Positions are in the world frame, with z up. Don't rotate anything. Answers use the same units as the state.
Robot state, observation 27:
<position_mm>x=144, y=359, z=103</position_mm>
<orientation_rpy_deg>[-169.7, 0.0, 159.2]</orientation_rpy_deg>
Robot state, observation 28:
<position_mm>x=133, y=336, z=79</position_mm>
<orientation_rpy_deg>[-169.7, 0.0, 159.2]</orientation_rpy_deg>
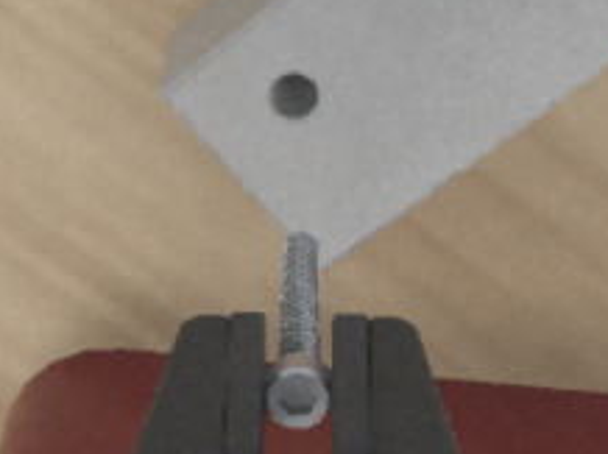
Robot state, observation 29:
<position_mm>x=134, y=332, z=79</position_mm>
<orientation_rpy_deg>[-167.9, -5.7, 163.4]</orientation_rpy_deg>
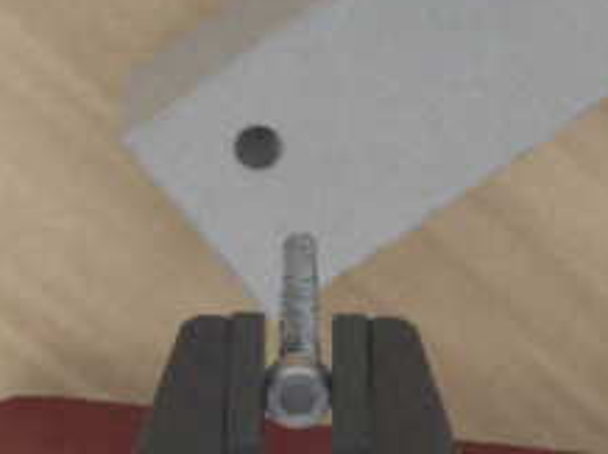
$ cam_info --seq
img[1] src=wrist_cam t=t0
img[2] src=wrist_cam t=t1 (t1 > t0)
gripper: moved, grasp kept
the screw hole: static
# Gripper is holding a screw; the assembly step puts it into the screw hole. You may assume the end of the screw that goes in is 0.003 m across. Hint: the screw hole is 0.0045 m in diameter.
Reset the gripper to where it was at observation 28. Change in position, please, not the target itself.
x=-1, y=4, z=0

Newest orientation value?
[-167.9, -5.7, 163.4]
